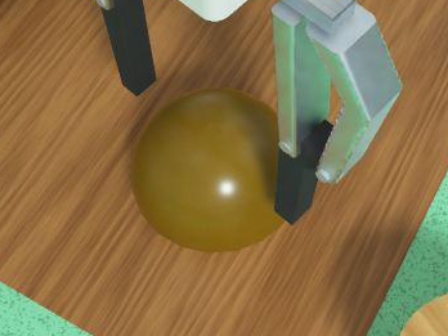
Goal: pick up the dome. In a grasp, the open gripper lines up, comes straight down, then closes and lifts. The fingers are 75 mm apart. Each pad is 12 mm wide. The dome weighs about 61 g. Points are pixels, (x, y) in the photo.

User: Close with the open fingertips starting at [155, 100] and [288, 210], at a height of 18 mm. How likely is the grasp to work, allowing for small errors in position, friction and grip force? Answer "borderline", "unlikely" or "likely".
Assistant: borderline
